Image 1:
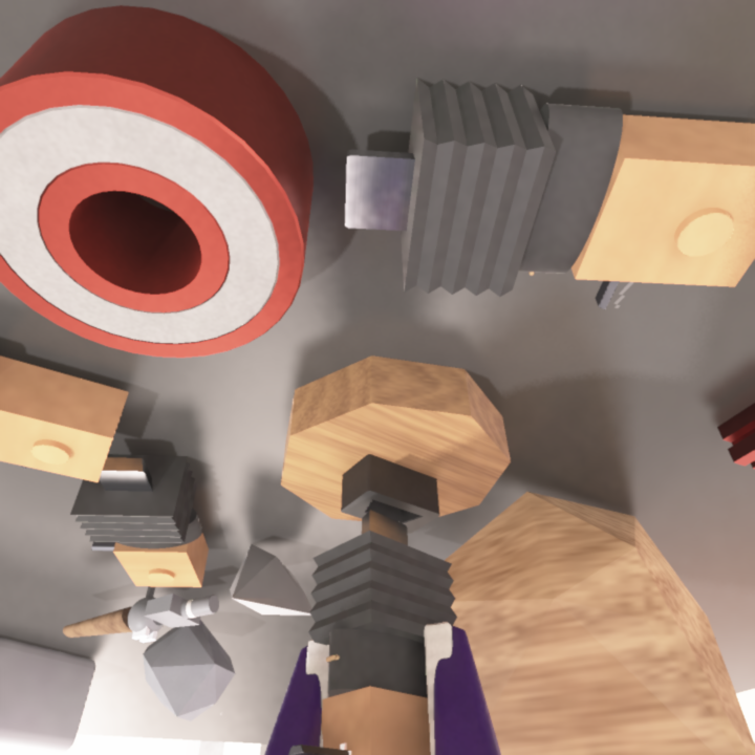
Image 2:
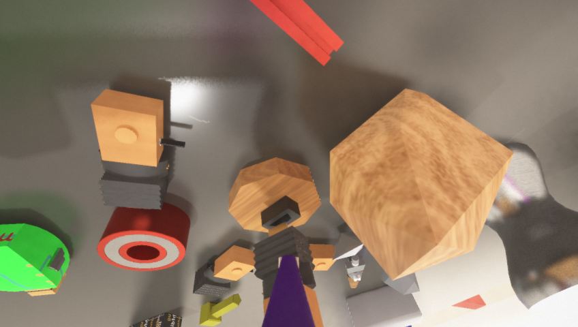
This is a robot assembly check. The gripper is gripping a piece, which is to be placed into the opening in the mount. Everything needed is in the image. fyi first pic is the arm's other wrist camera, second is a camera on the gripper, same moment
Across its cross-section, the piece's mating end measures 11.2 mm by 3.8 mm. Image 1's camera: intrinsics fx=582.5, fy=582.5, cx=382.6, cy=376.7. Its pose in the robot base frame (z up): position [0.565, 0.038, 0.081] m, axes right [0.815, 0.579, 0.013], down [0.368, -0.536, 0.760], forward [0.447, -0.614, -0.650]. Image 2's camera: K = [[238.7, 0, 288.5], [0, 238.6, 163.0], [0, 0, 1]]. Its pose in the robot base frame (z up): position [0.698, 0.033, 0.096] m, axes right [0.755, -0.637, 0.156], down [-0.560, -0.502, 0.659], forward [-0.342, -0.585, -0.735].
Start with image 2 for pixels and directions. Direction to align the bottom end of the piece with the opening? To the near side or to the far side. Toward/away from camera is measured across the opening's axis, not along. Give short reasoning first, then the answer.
Image 2: tip at (278, 227), opening at (281, 221)
Image 1: tip at (382, 520), opening at (390, 513)
Let g be the gap along the axis, d the offset away from image 2's camera, and s the offset to the right in image 2
s ≈ -1.8 mm
In image 2 it looks 2.7 mm out along the axis: 0.83 g + 0.56 d = 2.7
In image 1 it looks -1.8 mm across the axis (right is positive): -0.96 d + 0.29 s = -1.8
Solving: g = 2.4 mm, d = 1.3 mm
Final answer: near side
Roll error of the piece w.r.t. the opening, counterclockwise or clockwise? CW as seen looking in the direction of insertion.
clockwise
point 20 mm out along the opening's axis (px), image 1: (393, 606)
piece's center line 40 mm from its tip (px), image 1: (387, 738)
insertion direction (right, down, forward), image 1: [-0.01, -0.76, 0.65]
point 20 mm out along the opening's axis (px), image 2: (286, 256)
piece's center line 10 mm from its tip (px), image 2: (281, 243)
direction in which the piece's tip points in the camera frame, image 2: [-0.16, -0.65, 0.74]
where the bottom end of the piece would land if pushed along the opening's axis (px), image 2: (278, 223)
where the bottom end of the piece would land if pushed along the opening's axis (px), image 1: (382, 510)
